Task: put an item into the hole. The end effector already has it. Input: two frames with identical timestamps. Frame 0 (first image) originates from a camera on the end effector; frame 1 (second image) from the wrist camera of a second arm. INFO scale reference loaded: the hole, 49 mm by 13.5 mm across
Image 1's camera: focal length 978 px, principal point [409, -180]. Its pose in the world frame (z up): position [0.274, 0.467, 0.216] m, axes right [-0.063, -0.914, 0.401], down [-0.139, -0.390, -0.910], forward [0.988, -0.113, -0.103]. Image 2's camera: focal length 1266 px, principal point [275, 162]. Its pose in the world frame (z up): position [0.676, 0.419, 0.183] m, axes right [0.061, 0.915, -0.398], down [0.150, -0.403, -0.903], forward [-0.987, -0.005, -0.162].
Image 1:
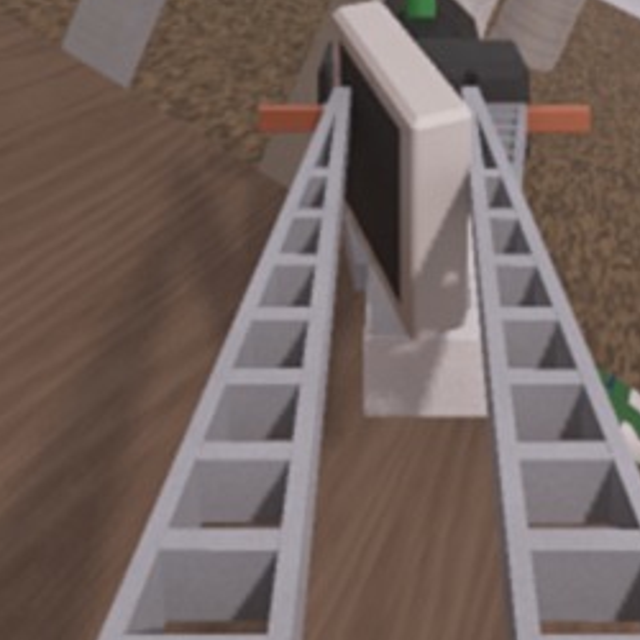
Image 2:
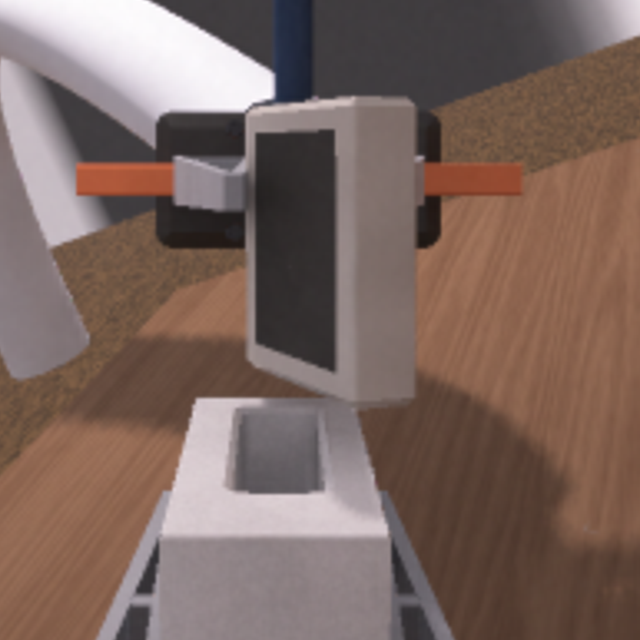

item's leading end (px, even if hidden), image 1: [395, 257]
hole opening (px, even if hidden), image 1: [431, 233]
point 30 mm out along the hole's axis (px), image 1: [432, 115]
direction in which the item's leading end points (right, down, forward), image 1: [0.00, 0.96, 0.28]
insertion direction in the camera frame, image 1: [0.00, 0.97, 0.24]
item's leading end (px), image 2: [324, 384]
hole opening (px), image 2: [278, 443]
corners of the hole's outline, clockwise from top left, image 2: [240, 407], [315, 407], [326, 490], [231, 490]
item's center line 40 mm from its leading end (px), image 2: [323, 153]
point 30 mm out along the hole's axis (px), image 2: [278, 258]
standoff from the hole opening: 6 mm
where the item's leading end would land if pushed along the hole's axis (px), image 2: [324, 418]
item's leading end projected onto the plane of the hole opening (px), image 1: [395, 282]

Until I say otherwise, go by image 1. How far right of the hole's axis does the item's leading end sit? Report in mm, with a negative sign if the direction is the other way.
-8

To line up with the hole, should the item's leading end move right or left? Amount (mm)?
right, 8 mm

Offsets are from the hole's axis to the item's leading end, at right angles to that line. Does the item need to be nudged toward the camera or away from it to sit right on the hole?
Away from it

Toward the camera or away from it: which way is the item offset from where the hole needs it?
Toward

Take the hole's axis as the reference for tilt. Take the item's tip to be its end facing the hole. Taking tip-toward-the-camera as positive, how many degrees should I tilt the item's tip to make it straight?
3 degrees

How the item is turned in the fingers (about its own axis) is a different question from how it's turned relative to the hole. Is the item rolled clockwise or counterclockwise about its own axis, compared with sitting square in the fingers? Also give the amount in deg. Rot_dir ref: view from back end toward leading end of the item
counterclockwise, 22°

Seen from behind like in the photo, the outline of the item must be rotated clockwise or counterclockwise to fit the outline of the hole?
clockwise
